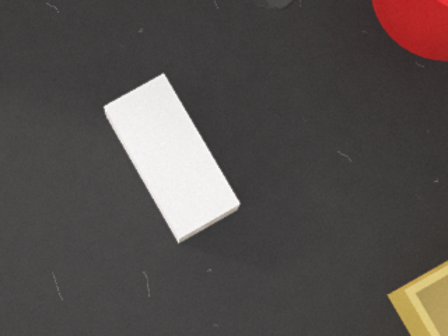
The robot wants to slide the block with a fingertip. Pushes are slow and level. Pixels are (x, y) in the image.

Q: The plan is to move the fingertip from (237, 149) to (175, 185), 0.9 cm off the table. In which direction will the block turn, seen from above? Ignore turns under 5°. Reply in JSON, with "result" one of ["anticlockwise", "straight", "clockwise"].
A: {"result": "clockwise"}

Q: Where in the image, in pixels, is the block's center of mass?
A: (171, 158)

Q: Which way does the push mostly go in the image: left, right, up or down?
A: left
